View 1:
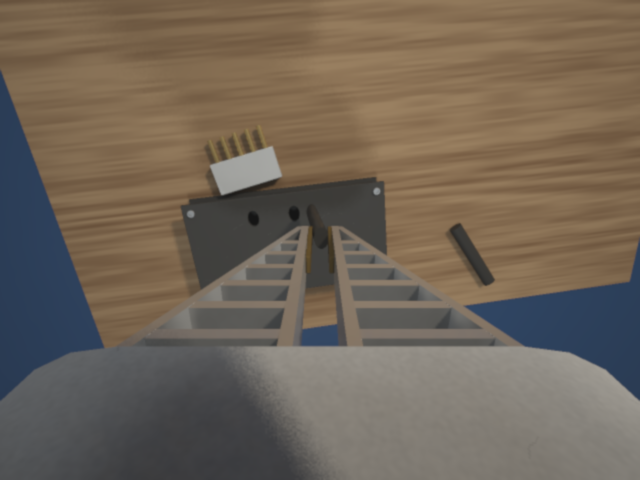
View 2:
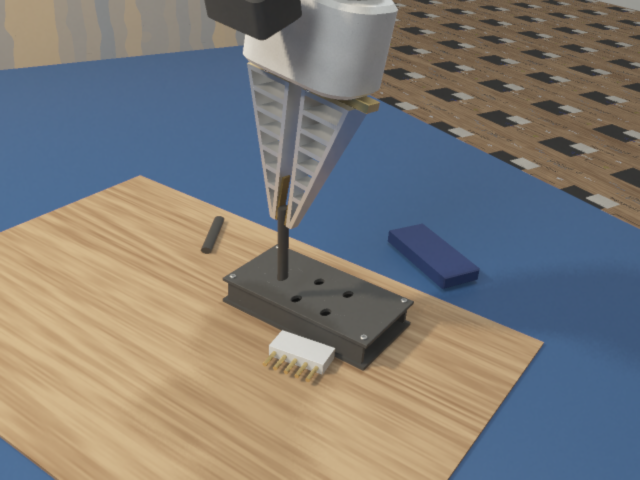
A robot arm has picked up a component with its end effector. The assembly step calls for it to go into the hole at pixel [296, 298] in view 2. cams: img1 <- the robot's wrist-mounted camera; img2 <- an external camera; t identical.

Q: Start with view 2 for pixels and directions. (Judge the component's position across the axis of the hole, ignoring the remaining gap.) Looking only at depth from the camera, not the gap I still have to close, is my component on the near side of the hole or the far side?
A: It's on the far side.
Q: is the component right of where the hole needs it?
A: no
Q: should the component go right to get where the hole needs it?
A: yes
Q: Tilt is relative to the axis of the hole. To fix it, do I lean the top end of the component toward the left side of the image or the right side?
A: Right side
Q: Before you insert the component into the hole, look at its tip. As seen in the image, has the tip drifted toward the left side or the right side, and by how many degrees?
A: The right side, 2 degrees
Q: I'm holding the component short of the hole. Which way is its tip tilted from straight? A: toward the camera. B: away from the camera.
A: B
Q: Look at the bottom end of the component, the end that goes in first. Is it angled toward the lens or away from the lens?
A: away
